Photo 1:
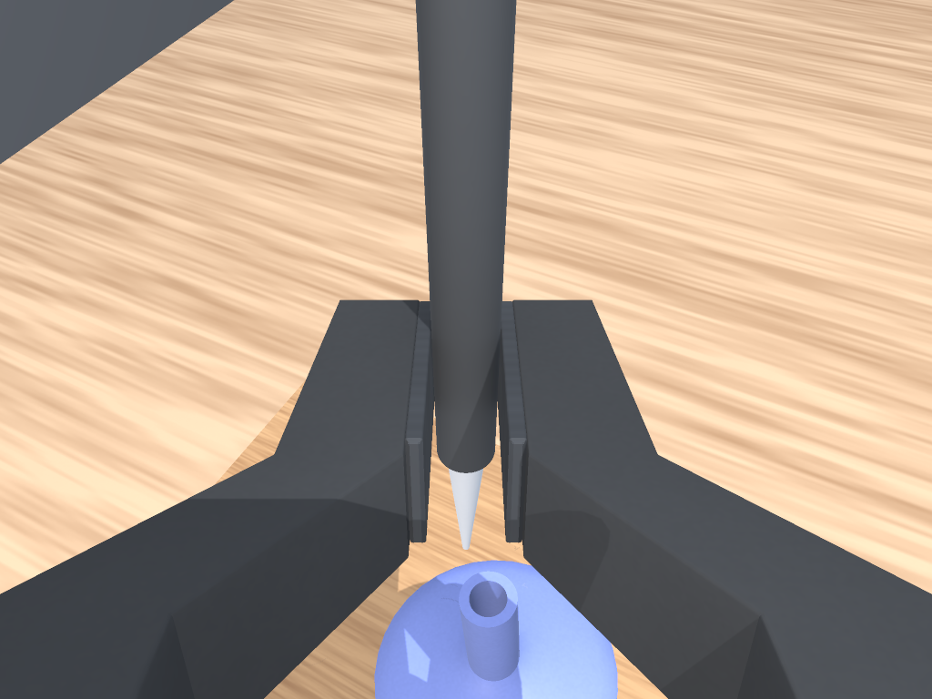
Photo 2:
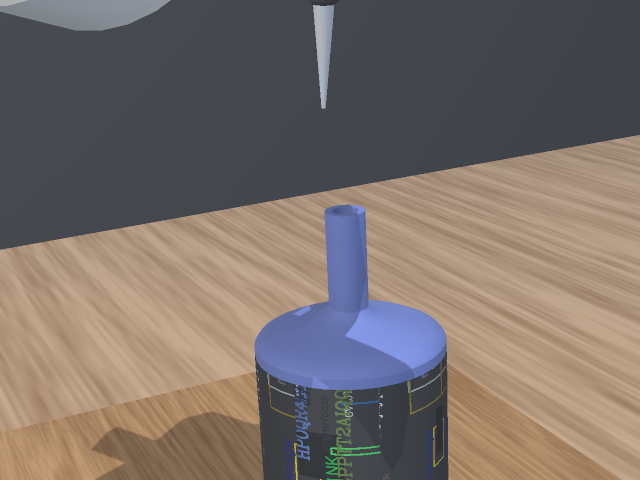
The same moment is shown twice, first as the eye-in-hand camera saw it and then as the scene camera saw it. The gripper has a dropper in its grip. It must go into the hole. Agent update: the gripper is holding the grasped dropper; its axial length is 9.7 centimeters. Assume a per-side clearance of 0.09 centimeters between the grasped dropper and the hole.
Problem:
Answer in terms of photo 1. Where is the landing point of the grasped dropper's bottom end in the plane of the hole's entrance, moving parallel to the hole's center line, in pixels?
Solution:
(475, 621)

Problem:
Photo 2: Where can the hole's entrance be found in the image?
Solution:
(344, 210)

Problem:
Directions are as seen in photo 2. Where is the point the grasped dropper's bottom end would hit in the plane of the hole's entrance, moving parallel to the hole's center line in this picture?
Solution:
(328, 213)

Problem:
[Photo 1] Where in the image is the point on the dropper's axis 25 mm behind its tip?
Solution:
(466, 462)

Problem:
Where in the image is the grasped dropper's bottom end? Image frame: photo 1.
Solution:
(466, 546)

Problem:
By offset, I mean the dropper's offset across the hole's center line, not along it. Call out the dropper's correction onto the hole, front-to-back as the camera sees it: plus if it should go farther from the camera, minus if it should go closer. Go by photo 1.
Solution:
+4.2 mm

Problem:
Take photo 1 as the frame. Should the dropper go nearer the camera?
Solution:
No

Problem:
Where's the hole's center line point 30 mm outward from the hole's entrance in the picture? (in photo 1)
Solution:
(480, 520)

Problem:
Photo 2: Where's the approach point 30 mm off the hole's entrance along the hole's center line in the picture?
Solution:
(340, 104)

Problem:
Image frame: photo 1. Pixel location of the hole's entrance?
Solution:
(488, 598)

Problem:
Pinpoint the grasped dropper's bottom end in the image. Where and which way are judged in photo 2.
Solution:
(323, 108)

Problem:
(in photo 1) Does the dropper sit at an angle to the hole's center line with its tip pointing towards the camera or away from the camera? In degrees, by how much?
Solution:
1 degree away

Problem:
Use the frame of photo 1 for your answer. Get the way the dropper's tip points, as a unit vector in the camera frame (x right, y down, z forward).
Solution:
[0.00, 0.66, 0.75]

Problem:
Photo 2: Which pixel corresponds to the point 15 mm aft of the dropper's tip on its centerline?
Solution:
(323, 52)

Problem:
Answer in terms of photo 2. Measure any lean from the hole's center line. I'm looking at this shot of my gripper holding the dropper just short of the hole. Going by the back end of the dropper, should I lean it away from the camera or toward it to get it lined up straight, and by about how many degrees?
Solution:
Away from the camera, 2°

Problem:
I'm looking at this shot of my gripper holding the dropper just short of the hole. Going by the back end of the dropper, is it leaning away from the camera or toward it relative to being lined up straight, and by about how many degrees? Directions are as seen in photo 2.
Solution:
Toward the camera, 2°
